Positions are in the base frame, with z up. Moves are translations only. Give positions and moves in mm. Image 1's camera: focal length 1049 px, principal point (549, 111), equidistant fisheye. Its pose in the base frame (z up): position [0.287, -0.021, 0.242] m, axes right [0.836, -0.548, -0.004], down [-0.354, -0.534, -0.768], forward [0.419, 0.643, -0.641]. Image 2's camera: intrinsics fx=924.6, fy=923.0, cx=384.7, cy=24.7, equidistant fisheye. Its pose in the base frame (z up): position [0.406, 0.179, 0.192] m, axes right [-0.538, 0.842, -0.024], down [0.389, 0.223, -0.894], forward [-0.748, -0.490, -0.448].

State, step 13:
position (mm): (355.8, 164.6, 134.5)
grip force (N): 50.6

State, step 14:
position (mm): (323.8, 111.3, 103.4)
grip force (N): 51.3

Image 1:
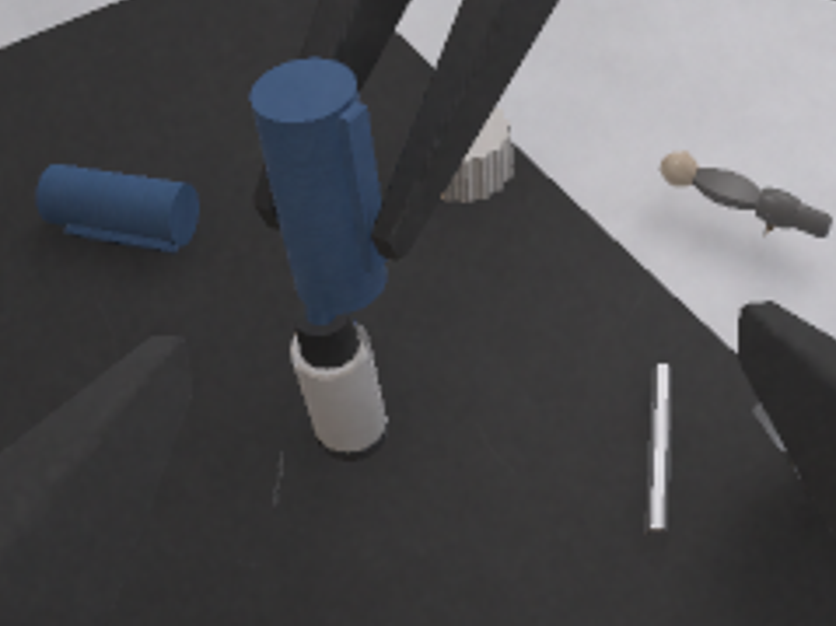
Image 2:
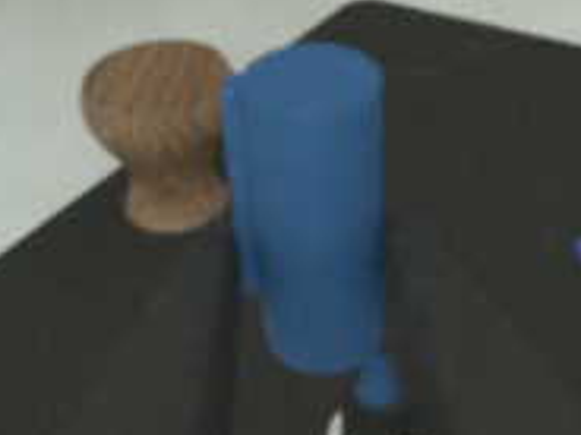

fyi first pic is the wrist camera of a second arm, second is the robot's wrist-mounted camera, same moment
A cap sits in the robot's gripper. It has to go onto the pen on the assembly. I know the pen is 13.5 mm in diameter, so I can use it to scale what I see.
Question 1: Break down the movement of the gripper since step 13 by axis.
(-32.0, -53.3, -31.1)
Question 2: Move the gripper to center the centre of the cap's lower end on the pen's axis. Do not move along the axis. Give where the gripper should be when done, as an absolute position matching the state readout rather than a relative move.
(319.9, 118.1, 103.4)
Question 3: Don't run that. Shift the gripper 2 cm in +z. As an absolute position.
(323.8, 111.3, 123.4)
